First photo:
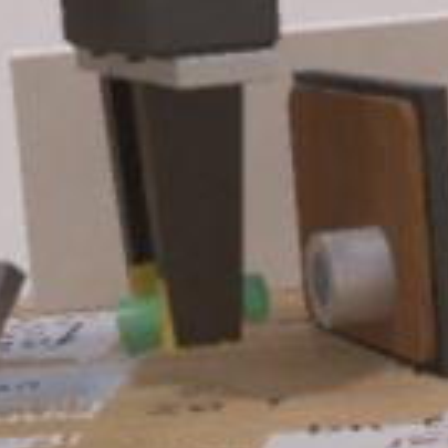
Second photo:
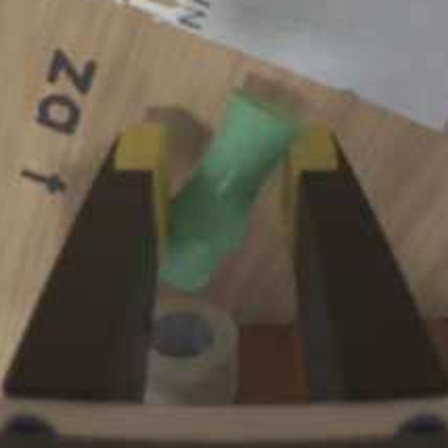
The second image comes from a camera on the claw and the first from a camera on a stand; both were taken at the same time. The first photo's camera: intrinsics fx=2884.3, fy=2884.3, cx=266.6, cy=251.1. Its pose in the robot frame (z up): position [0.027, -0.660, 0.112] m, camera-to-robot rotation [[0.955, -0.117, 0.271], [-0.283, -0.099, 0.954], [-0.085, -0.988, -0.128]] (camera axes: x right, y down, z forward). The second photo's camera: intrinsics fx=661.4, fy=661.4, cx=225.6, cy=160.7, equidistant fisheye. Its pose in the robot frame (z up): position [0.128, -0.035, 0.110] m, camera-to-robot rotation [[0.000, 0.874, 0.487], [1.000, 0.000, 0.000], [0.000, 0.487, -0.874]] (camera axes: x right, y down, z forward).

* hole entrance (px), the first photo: (320,280)
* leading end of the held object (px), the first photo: (263,294)
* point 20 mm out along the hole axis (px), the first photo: (235,291)
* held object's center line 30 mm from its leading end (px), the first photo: (139,325)
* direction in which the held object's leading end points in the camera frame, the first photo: [0.94, -0.24, -0.25]
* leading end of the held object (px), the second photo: (174,272)
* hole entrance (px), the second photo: (181,334)
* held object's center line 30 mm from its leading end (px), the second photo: (260,124)
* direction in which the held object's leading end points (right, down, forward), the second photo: [-0.48, 0.84, 0.25]
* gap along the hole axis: 14 mm
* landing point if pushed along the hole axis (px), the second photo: (178,329)
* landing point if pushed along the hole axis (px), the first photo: (321,286)

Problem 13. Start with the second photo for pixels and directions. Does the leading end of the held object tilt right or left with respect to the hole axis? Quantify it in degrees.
left, 30°

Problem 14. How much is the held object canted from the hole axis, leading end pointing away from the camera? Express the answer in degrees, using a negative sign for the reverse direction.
-10

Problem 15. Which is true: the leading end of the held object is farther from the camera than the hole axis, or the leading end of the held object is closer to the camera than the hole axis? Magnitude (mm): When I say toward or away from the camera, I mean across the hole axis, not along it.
farther, 1 mm

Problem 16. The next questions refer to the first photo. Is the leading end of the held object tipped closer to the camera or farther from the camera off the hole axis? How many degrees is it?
closer, 30°

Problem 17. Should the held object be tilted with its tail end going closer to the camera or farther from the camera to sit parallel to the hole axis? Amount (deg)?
closer, 30°
